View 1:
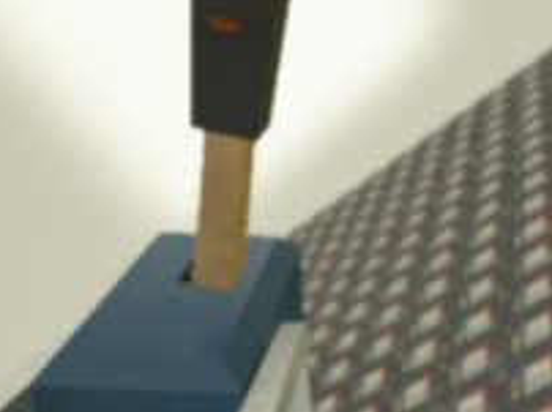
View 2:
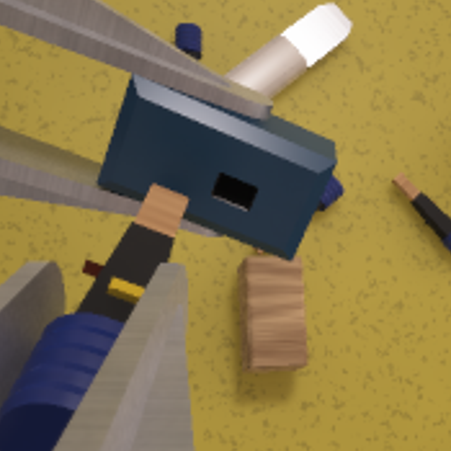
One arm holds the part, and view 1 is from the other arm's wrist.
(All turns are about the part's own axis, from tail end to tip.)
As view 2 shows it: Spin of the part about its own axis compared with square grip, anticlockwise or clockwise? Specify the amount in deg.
22° clockwise
